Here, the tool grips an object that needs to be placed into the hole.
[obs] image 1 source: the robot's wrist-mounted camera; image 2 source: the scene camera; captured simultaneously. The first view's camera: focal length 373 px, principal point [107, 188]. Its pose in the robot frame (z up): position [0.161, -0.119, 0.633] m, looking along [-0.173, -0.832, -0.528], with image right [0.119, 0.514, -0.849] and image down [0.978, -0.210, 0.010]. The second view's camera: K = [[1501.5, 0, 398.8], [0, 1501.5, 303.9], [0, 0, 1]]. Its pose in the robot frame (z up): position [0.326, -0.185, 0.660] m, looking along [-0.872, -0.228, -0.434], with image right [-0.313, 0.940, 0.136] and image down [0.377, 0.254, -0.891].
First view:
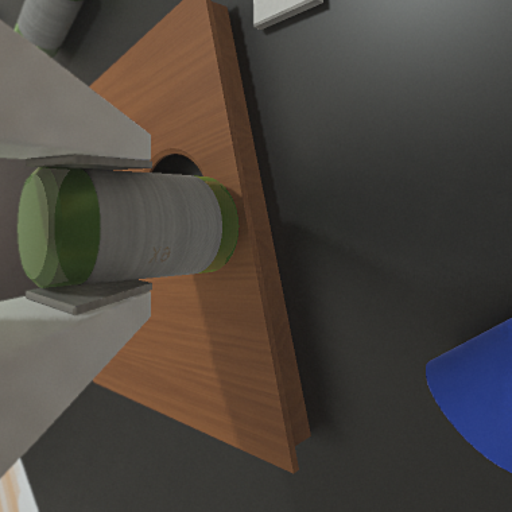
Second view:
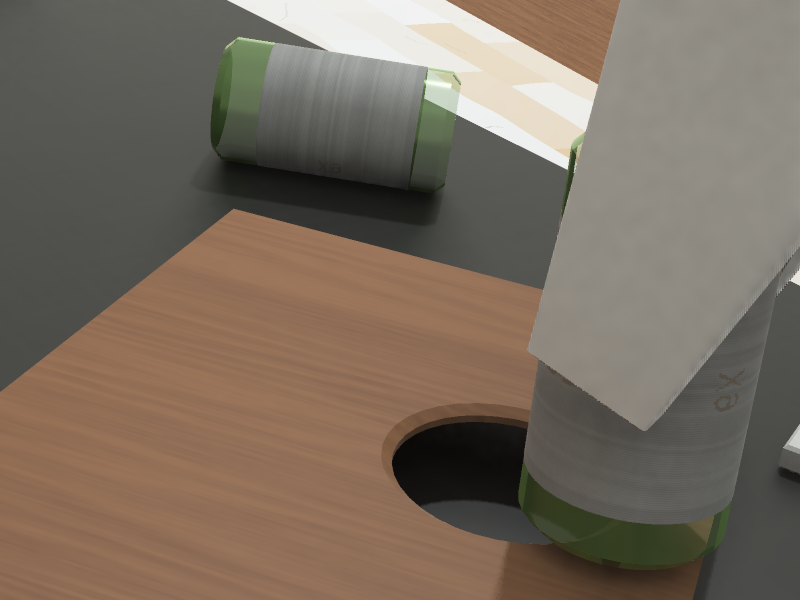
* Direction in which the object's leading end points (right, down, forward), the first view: [0.88, 0.04, 0.47]
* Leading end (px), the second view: [618, 522]
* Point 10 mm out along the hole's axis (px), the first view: [145, 203]
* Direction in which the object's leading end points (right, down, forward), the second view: [-0.10, 0.92, 0.37]
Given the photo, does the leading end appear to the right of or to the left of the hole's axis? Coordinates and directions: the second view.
Right
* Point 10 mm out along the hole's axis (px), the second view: [520, 406]
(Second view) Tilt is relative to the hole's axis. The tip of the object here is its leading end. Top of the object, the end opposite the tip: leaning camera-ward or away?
Away
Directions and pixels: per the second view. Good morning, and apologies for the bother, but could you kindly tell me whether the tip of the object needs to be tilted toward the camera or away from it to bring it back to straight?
Away
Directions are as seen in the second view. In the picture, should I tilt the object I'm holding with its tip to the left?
Yes
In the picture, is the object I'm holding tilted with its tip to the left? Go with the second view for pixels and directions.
No
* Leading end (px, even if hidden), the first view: [207, 223]
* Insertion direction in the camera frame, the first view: [0.85, -0.01, 0.53]
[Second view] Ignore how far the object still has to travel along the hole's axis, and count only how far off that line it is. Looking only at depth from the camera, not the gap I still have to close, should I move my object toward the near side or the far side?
Toward the far side.
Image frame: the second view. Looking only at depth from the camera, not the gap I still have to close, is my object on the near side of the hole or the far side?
It's on the near side.
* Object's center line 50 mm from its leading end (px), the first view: [37, 225]
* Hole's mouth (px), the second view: [508, 468]
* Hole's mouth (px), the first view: [169, 202]
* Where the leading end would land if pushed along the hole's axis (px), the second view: [614, 538]
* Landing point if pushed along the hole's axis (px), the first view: [213, 223]
